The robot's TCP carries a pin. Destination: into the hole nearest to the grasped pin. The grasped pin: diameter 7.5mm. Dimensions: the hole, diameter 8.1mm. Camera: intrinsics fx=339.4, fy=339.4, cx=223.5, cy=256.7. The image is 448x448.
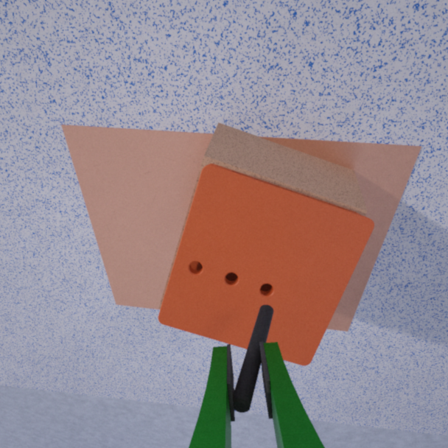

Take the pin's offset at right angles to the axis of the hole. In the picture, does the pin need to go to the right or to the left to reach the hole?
It needs to go to the right.
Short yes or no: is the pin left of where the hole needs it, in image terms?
Yes
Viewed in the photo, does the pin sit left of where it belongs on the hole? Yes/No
Yes
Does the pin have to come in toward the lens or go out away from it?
out
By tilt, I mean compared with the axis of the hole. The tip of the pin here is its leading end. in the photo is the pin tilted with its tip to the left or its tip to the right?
right
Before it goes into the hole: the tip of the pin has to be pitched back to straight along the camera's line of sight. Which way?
Away from the lens
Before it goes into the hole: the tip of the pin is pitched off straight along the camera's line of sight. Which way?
Toward the lens
